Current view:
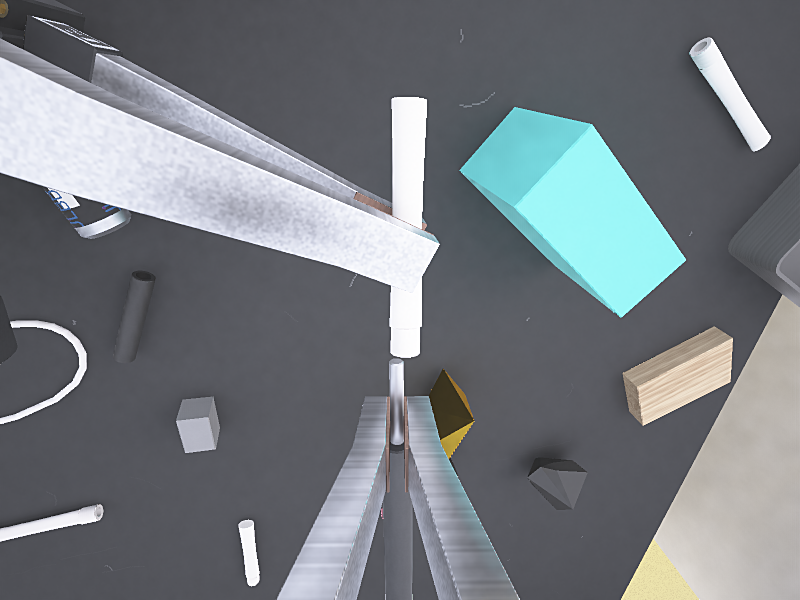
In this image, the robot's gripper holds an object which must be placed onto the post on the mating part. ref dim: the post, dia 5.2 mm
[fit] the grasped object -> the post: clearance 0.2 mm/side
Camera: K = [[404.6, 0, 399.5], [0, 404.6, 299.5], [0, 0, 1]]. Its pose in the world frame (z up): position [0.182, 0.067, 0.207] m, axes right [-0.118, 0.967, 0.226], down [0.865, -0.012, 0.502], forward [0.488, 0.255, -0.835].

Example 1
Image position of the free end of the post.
[396, 361]
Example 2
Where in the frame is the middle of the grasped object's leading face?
[405, 353]
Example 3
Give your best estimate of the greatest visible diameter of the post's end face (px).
12
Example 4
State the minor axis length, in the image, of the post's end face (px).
6
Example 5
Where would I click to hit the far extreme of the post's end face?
[396, 358]
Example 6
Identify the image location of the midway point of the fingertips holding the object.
[417, 253]
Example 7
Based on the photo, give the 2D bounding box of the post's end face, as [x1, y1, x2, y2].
[390, 358, 402, 364]
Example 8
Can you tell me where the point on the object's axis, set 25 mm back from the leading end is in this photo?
[406, 282]
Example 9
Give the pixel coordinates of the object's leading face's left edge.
[390, 352]
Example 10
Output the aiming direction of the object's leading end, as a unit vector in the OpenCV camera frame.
[-0.01, 0.98, 0.19]
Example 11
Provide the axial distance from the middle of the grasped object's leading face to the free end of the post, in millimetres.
3.1
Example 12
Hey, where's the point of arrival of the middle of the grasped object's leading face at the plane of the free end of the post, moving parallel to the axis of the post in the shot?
[405, 360]
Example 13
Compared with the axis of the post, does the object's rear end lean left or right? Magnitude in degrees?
1.2° right
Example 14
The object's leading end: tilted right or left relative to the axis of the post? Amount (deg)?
1.2° left
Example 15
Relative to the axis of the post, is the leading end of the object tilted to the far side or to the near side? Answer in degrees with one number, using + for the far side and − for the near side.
-8.8
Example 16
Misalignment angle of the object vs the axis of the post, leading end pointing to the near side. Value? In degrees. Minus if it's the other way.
8.8
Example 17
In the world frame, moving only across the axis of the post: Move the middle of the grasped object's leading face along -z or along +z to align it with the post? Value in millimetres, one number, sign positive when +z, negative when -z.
-0.6
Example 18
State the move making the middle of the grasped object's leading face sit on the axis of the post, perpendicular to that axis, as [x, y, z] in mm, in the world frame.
[0.4, -3.0, -0.6]
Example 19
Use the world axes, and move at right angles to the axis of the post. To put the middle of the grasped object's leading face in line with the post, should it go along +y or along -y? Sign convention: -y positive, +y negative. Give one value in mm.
3.0
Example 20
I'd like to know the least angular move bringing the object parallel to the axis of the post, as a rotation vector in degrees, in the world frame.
[-1, 8, 3]
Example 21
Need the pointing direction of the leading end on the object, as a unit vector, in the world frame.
[0.94, 0.02, 0.33]
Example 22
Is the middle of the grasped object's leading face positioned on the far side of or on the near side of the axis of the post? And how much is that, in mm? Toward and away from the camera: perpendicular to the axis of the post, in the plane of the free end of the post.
0.1 mm to the far side
